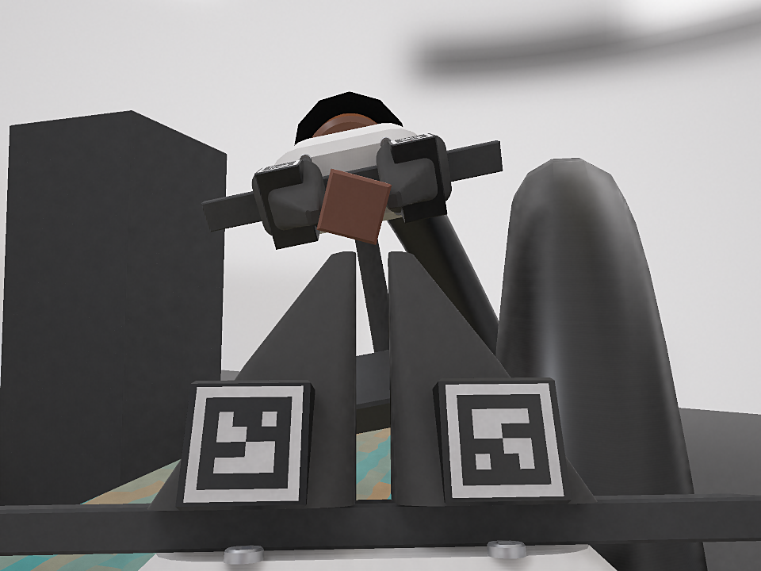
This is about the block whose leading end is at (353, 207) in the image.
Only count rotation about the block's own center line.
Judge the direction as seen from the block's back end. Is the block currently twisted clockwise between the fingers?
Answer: no
